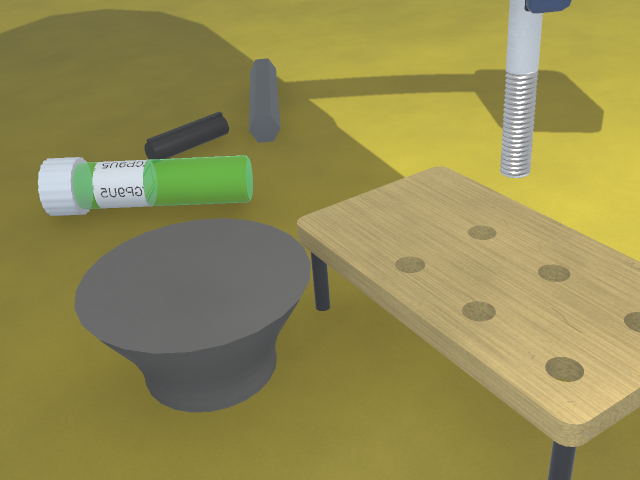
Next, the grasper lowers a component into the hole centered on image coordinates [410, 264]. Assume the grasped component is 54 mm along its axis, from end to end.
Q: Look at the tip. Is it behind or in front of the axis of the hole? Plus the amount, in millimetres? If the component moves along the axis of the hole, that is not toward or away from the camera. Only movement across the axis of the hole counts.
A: Behind, 10.8 mm
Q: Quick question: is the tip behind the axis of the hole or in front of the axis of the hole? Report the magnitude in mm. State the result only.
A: Behind, 10.8 mm
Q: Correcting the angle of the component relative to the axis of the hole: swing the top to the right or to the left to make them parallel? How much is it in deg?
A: 0°
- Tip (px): [515, 172]
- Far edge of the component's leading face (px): [514, 166]
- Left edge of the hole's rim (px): [395, 264]
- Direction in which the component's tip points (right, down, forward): [0.07, 0.86, 0.50]
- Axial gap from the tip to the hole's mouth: 23.8 mm
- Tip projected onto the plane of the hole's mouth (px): [509, 247]
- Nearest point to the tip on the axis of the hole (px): [409, 188]
